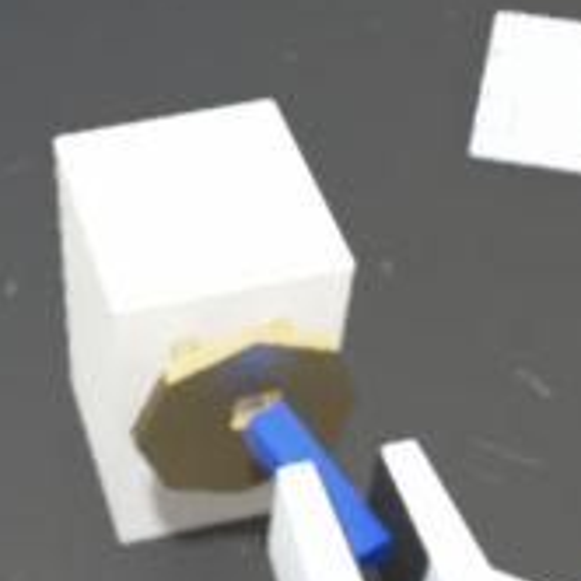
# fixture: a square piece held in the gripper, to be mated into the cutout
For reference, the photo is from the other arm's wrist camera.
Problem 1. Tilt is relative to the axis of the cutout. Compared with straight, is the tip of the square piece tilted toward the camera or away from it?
The tip is tilted 9° toward the camera.
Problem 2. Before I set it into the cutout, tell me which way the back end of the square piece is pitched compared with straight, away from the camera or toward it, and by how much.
Away from the camera by 9°
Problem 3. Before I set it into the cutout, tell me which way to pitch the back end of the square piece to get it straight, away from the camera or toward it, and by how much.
Toward the camera by 9°
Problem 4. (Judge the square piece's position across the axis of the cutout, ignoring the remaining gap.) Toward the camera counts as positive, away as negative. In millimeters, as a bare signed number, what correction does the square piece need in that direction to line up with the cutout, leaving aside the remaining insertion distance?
-3
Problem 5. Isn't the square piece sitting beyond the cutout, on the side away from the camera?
No
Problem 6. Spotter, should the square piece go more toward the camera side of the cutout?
No
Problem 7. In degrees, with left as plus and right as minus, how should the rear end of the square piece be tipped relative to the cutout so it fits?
+14°
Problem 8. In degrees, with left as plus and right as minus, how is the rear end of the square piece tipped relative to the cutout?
-14°
